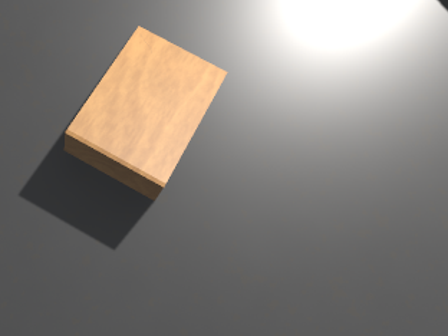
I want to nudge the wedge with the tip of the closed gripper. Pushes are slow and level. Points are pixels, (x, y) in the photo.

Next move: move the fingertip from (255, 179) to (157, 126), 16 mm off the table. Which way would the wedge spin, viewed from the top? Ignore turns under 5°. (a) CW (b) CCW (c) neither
c
